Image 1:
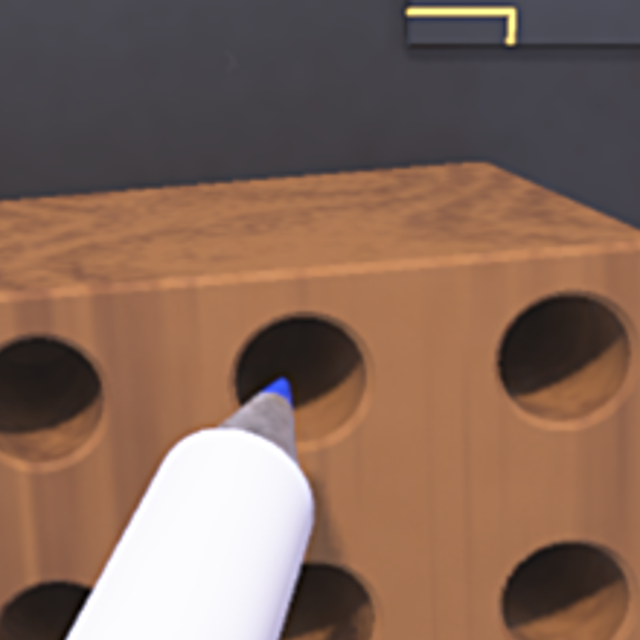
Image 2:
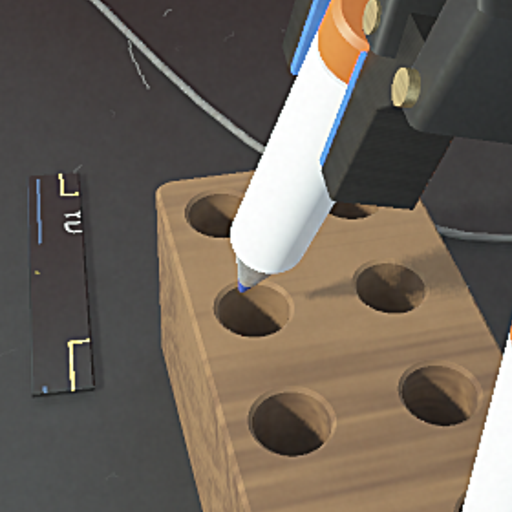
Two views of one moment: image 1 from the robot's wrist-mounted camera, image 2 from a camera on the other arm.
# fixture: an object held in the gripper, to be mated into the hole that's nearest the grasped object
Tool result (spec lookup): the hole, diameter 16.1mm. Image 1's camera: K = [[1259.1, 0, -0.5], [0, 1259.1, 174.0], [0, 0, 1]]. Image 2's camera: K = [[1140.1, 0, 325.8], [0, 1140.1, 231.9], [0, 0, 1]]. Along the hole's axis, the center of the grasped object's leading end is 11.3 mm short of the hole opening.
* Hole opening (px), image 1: [302, 382]
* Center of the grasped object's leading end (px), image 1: [282, 385]
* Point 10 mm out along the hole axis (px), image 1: [323, 412]
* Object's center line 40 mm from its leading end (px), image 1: [195, 592]
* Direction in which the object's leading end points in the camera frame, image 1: [0.38, -0.28, 0.88]
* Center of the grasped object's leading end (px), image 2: [242, 289]
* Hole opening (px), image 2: [254, 307]
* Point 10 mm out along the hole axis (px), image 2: [255, 275]
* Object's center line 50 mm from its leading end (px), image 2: [300, 176]
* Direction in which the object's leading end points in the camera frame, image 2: [-0.26, 0.43, 0.86]
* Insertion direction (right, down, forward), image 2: [-0.07, 0.74, 0.67]
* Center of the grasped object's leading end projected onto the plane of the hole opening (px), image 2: [241, 325]
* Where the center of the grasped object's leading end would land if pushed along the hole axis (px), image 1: [261, 353]
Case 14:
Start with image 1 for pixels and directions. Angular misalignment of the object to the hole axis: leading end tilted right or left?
Right
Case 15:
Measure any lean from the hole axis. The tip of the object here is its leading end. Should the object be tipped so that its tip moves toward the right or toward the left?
Its tip should move toward the left.
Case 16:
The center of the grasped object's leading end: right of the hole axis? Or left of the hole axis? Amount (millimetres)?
Left, 5.0 mm
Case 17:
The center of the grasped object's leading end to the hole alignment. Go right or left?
Right
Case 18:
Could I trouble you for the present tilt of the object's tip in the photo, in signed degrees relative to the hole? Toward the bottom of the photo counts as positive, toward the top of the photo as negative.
-7°
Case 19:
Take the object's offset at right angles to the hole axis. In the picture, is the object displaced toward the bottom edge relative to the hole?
No
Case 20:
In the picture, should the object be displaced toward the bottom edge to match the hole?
Yes
